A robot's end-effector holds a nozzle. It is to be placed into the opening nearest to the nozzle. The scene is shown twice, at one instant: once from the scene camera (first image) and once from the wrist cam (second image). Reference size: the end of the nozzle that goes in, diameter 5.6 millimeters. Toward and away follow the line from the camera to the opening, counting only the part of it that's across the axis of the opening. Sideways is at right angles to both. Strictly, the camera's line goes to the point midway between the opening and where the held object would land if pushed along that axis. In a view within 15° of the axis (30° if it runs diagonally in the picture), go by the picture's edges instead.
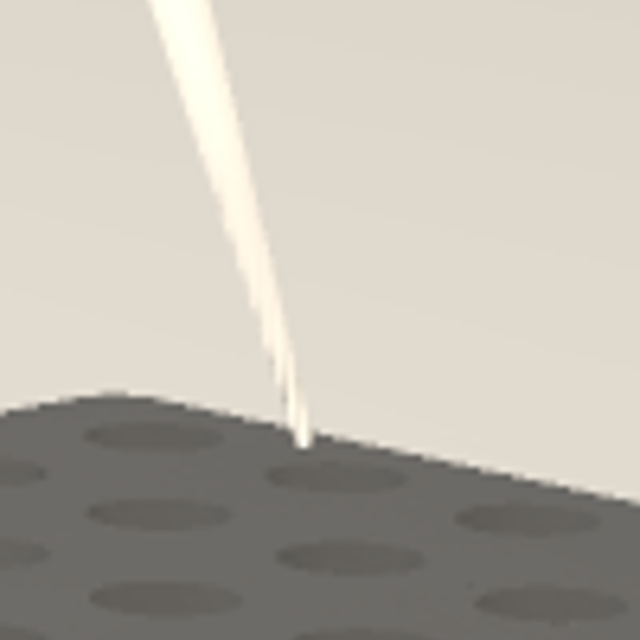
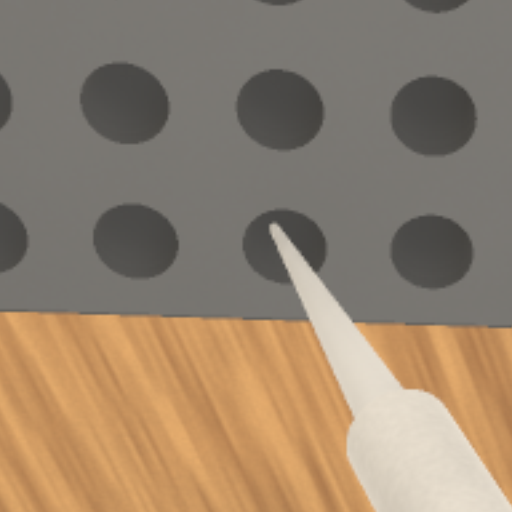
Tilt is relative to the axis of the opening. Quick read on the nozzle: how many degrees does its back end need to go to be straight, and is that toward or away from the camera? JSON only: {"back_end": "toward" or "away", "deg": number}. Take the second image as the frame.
{"back_end": "away", "deg": 10}

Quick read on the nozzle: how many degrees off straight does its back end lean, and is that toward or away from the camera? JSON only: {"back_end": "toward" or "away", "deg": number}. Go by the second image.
{"back_end": "toward", "deg": 10}

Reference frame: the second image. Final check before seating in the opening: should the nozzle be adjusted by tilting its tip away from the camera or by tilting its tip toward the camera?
It should be adjusted by tilting its tip 10° toward the camera.

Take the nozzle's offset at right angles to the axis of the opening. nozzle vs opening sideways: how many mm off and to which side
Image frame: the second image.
1.8 mm, left

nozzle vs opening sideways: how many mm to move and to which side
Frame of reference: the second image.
1.8 mm, right

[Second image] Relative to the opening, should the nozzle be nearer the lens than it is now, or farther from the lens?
Farther

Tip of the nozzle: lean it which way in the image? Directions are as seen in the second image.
Right

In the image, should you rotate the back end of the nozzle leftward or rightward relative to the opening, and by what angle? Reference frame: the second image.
Leftward, 18°

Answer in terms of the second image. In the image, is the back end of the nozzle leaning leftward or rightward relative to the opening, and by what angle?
Rightward, 18°
